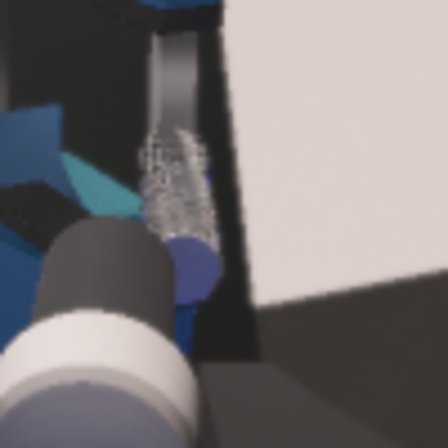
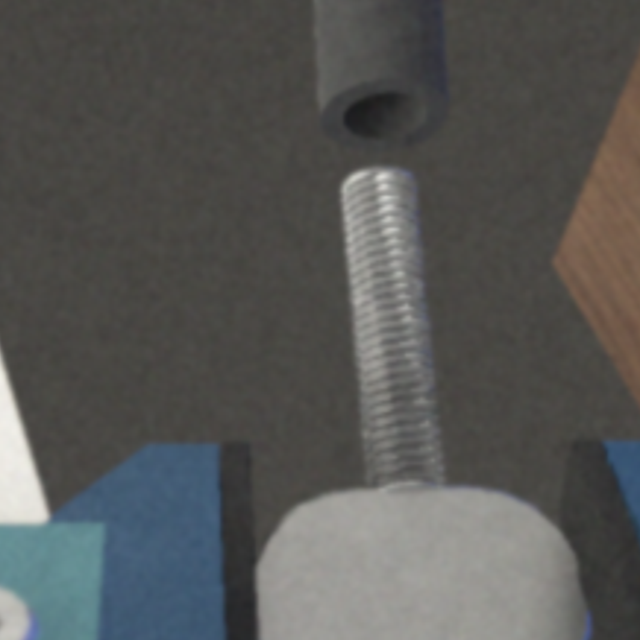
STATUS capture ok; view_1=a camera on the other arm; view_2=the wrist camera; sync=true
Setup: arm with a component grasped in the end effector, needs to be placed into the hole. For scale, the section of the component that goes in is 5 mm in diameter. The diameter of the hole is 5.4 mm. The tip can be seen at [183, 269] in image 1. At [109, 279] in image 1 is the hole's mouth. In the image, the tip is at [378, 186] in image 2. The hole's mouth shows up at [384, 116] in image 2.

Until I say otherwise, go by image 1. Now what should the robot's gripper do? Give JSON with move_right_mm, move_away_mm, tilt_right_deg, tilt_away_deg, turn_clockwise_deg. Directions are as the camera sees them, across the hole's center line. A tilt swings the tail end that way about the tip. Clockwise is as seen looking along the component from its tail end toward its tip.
{"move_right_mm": -4.5, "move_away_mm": 0.0, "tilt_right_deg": 2, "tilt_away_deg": -1, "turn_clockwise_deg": 0}
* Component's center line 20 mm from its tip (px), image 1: [174, 167]
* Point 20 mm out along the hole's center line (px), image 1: [122, 168]
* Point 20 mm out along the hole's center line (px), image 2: [401, 407]
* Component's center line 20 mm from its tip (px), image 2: [404, 464]
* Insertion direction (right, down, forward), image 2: [-0.02, -0.96, 0.27]
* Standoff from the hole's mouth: 2.4 mm
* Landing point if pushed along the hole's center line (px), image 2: [376, 154]
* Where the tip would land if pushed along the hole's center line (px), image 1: [182, 284]
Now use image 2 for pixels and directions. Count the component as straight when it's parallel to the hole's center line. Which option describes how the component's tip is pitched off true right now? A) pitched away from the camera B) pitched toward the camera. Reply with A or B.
A
